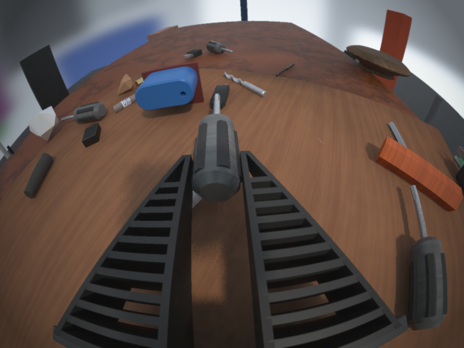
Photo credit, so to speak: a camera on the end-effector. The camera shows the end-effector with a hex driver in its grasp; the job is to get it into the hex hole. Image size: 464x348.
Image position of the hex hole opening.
[182, 94]

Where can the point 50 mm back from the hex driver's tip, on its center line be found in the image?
[216, 142]

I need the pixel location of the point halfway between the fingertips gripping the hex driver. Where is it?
[216, 159]

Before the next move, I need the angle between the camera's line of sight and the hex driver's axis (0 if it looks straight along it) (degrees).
26°

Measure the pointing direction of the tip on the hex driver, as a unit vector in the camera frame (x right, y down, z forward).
[-0.05, -0.76, 0.65]

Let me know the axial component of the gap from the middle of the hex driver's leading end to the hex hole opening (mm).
7.6 mm

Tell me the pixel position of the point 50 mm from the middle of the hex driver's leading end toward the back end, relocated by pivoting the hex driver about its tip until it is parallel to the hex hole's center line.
[216, 142]

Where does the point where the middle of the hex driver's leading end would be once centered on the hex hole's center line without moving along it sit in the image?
[181, 98]

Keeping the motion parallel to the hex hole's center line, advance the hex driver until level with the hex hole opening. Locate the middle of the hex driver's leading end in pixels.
[217, 91]

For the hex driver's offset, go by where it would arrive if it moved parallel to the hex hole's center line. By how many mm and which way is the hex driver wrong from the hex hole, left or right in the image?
23.6 mm right

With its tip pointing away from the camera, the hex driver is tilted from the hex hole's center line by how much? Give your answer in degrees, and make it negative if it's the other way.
0

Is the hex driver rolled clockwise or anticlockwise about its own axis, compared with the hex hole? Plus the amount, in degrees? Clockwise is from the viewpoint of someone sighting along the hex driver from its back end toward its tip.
Unclear from this view: probably between 11° clockwise and 36° anticlockwise. I'd look again from closer, or from another side.

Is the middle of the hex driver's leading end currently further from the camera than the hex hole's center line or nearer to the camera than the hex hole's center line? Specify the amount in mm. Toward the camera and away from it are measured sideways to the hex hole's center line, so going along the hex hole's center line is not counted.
nearer, 6.9 mm
